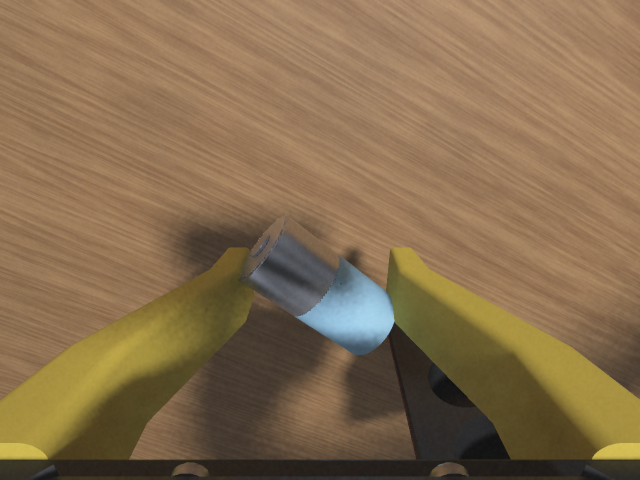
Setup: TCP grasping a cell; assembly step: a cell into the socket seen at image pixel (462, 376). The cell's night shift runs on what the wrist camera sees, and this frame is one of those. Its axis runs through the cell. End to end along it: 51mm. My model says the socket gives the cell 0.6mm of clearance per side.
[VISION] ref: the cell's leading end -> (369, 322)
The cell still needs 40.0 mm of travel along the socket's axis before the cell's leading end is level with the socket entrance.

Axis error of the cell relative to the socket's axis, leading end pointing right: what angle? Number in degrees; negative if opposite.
28

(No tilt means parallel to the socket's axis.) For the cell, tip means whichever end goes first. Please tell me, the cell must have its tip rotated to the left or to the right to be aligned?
To the left.

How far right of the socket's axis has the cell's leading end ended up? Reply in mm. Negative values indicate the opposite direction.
-27

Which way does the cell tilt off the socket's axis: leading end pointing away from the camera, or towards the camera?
Away

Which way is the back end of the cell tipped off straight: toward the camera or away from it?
The back end is tipped toward the camera.
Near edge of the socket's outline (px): (475, 406)
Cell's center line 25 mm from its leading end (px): (319, 287)
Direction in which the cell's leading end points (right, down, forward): [0.75, 0.57, 0.33]
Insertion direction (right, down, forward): [0.35, 0.84, 0.41]
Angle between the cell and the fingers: 86°
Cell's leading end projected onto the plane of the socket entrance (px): (397, 391)
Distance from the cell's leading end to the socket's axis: 27 mm
